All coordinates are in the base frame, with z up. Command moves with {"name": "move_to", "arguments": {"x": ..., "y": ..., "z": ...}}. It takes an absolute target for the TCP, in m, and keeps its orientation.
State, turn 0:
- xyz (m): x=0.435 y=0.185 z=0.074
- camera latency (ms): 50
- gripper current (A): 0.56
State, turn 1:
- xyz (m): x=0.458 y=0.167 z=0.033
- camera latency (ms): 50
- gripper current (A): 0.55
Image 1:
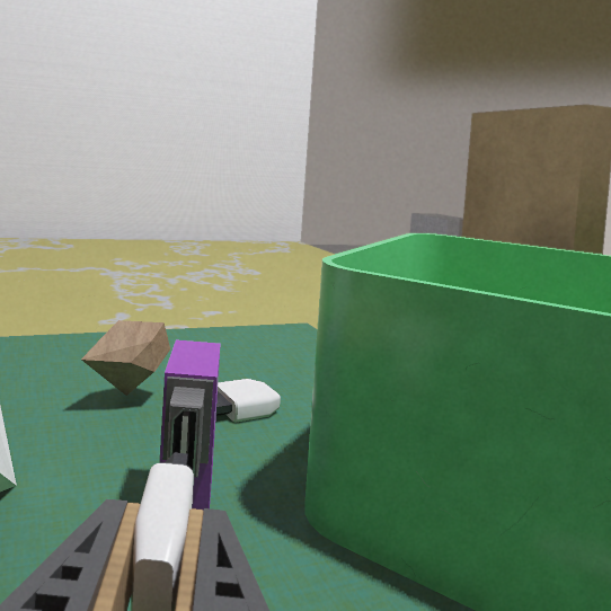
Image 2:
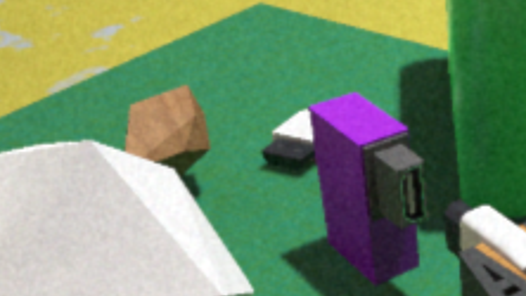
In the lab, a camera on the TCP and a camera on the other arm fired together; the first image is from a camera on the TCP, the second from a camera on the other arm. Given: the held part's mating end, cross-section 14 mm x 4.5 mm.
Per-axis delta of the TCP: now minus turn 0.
x=0.023 y=-0.018 z=-0.041
